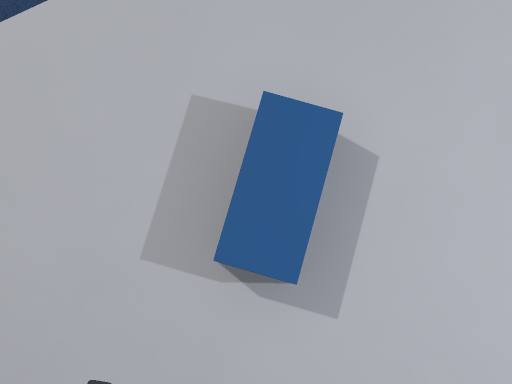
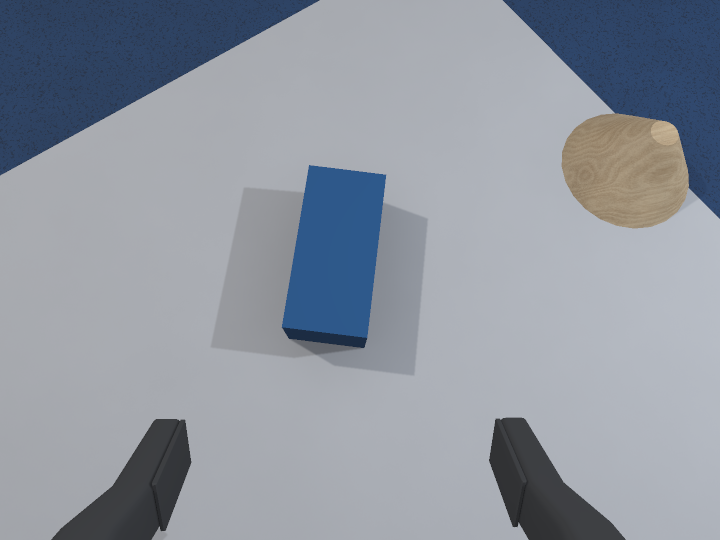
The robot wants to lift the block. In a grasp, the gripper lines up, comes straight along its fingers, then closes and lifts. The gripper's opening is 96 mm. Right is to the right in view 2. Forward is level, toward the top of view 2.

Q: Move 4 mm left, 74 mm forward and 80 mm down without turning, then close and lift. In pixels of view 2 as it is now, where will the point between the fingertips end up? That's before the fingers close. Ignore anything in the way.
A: [336, 282]

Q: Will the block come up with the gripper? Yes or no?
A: No
